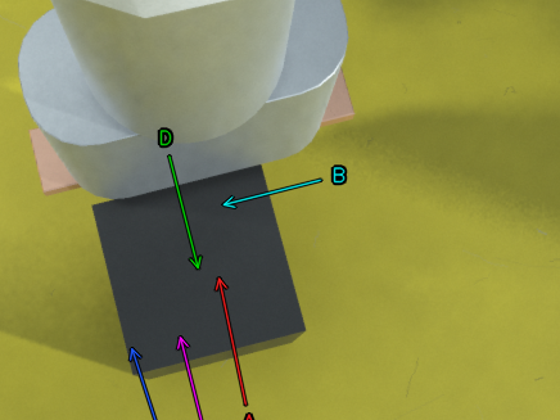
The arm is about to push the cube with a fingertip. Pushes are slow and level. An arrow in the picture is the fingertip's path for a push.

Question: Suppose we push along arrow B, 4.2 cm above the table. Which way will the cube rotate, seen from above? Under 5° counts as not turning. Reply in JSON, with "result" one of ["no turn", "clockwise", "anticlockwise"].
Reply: {"result": "anticlockwise"}

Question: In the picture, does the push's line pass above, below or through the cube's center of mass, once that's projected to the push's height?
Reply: Above it

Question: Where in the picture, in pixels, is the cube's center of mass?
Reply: [200, 279]

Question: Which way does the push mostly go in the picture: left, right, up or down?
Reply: left

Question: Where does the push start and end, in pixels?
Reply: From [320, 180] to [223, 204]
